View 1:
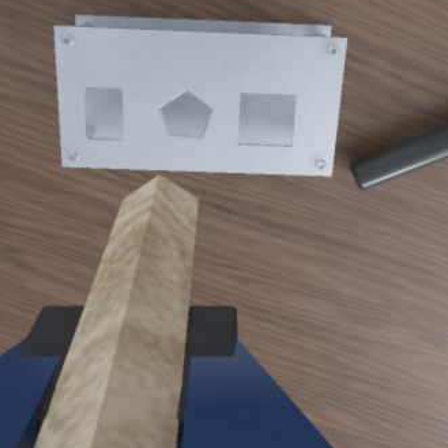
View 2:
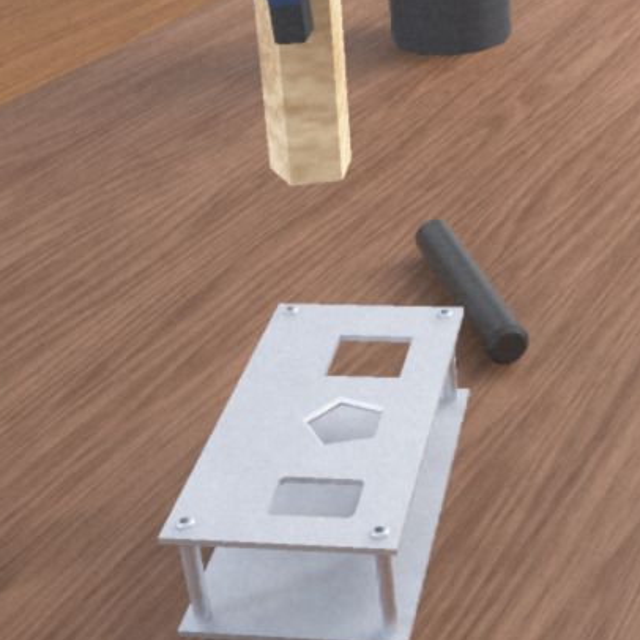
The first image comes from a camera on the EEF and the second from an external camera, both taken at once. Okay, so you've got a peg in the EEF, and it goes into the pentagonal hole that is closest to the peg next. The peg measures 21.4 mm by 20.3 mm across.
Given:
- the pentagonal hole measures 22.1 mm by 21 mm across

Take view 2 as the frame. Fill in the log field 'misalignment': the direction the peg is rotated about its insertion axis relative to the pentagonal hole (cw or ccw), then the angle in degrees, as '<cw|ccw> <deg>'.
ccw 2.5

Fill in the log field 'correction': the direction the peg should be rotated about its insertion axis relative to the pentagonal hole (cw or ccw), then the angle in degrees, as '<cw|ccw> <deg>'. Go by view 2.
cw 2.5

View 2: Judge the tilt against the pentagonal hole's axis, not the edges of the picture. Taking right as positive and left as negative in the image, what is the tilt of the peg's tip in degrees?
-2.1°

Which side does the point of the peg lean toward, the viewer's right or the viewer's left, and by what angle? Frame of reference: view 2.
The viewer's left, 2.1°

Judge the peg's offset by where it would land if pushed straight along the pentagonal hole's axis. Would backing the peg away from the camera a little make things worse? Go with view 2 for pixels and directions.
No

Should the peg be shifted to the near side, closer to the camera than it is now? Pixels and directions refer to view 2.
No

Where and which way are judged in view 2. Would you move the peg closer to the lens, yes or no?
No
